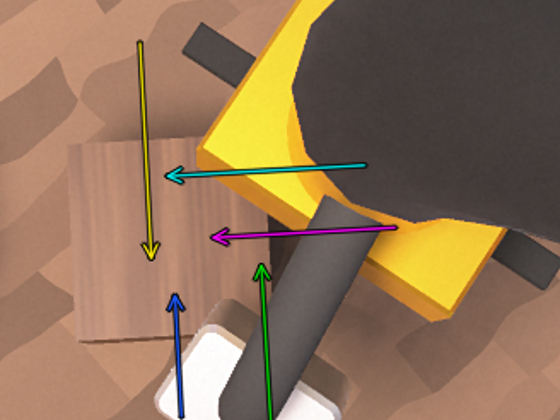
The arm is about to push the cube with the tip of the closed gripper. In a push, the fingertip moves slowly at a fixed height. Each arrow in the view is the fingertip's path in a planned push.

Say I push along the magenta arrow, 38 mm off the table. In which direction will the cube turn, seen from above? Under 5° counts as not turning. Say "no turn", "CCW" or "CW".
no turn
